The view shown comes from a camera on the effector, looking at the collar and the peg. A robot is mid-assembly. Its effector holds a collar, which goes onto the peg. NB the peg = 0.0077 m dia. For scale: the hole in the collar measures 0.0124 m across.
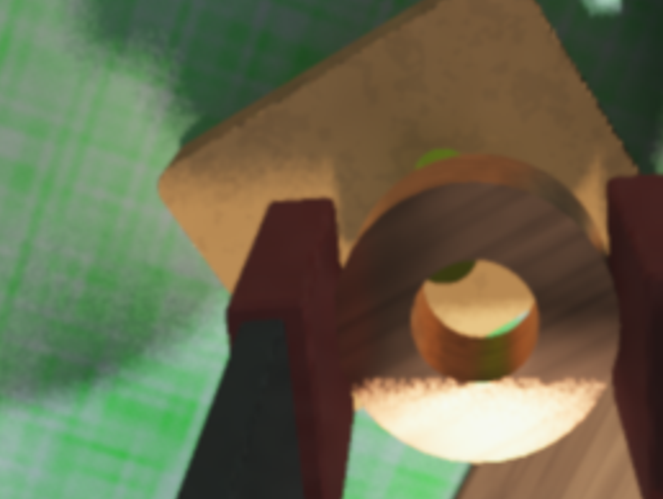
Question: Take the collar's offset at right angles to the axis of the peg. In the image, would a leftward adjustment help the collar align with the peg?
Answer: Yes
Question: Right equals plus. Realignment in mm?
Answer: -4 mm
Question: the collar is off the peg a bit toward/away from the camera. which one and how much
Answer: away, 2 mm
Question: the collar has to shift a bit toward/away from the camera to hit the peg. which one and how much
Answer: toward, 2 mm
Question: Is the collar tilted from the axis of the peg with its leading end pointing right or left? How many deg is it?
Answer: Right, 5 degrees
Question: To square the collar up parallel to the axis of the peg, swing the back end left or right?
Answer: Right
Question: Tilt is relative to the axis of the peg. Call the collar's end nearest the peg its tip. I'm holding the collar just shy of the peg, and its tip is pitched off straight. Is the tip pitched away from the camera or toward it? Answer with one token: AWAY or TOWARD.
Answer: AWAY
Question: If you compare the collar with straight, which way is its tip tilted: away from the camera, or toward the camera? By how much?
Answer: Away from the camera, 6 degrees
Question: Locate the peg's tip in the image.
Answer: (444,252)
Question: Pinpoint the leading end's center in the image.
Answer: (480,280)
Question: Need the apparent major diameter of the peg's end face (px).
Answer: 70 px
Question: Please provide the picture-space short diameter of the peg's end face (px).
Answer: 64 px
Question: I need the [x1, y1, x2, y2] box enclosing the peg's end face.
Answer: [409, 219, 478, 284]
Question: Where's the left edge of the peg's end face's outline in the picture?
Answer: (409,254)
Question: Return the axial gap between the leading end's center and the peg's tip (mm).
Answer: 3 mm
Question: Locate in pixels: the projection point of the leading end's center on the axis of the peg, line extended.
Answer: (444,266)
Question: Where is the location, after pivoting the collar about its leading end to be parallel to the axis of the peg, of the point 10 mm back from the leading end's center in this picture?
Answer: (484,331)
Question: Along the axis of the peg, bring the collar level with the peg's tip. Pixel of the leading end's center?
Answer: (478,266)
